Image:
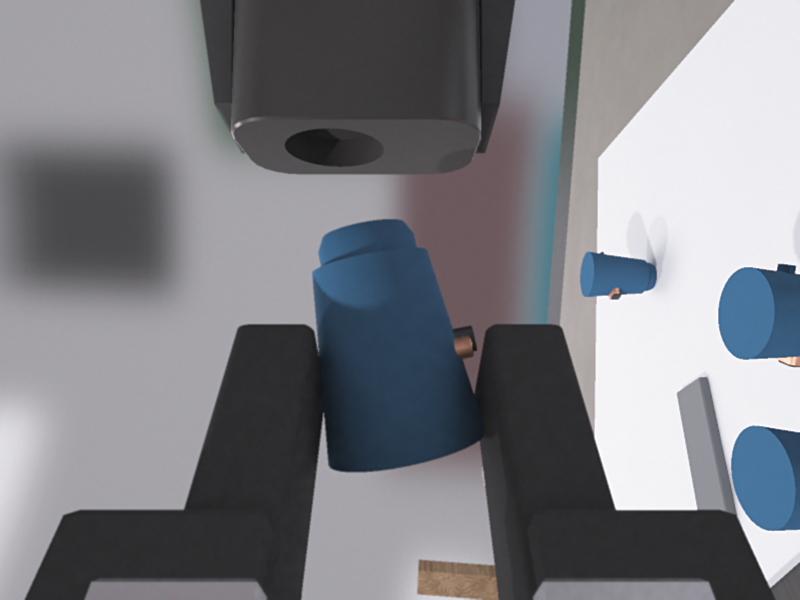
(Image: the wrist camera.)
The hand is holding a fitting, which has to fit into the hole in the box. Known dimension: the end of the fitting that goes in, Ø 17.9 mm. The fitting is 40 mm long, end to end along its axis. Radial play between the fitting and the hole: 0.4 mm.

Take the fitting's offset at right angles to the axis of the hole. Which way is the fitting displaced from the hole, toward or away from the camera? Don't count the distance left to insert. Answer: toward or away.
toward
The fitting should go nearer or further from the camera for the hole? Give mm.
Further, 2.2 mm.
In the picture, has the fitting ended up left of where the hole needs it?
No
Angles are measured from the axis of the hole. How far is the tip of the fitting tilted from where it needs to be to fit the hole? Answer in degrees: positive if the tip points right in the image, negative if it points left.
-12°
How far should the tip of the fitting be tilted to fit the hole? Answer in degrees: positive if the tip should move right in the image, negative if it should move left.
+12°
